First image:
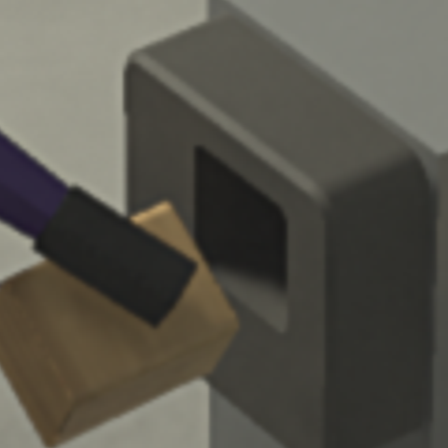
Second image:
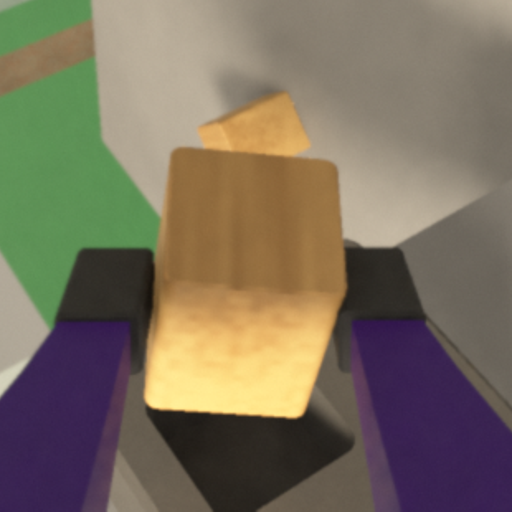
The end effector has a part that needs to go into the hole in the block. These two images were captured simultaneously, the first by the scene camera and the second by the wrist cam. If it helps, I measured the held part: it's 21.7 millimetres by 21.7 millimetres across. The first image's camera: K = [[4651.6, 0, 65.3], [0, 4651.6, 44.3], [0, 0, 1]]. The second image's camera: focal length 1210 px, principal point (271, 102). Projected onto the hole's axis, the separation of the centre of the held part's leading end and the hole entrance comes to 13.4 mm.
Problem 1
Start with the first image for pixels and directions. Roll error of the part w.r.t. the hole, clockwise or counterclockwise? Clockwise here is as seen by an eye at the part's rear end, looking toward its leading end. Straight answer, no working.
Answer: Clockwise
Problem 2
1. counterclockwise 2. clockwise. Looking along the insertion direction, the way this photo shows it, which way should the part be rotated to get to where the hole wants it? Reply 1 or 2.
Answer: 1
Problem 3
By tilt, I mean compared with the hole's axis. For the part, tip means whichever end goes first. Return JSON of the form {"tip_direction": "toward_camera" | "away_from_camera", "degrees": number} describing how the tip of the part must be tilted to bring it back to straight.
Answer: {"tip_direction": "away_from_camera", "degrees": 8}
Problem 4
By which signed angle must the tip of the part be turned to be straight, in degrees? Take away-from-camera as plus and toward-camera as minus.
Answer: +8°
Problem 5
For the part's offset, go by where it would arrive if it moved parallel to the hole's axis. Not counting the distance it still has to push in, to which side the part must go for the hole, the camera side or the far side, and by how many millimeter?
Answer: To the far side, 4.3 mm.
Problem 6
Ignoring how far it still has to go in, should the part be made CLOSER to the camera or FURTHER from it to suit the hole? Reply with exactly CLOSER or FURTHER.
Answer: FURTHER
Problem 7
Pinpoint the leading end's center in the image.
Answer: (190, 287)
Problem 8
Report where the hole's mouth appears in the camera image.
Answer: (239, 238)
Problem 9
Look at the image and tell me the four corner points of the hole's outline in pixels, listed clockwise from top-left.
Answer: (193, 138), (287, 211), (286, 337), (194, 263)
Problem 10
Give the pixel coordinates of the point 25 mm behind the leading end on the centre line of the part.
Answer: (44, 357)
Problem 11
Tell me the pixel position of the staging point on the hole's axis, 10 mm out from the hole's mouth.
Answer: (185, 262)
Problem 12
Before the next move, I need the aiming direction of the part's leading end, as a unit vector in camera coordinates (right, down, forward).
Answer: [0.86, -0.39, 0.34]
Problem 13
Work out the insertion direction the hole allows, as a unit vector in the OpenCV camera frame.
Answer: [0.82, -0.34, 0.47]
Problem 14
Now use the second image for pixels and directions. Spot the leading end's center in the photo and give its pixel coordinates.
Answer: (225, 344)
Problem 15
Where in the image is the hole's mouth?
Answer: (249, 423)
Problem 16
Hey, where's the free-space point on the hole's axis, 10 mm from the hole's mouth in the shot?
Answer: (250, 386)
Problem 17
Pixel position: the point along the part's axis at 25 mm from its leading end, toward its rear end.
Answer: (252, 233)
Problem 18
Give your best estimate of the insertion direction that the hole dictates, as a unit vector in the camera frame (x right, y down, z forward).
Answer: [-0.02, 0.70, 0.71]
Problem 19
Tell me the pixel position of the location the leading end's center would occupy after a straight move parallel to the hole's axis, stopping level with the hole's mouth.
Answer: (226, 395)
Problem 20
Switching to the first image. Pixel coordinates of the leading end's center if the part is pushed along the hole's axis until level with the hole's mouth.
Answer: (263, 255)
